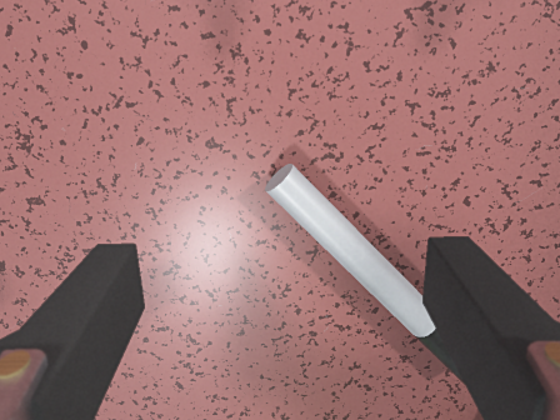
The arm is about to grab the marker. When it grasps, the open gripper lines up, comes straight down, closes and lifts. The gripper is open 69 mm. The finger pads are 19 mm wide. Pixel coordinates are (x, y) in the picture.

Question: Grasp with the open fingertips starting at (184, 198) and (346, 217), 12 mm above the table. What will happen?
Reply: A finger hits the marker on the way in.
